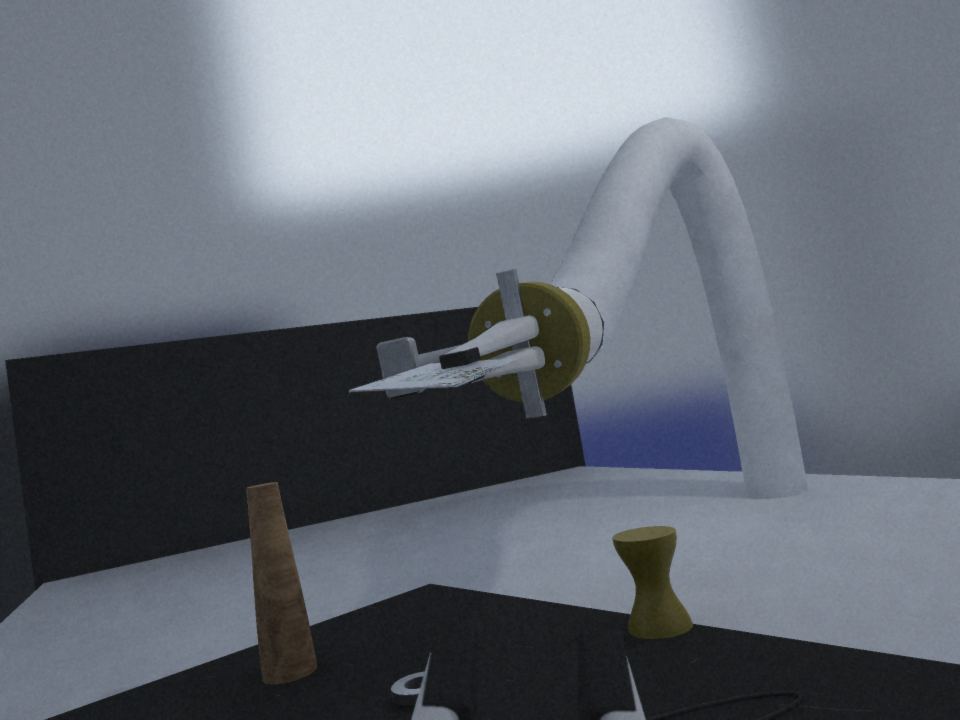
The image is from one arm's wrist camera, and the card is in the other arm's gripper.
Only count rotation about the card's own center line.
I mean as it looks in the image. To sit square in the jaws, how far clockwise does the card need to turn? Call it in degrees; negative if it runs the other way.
-6
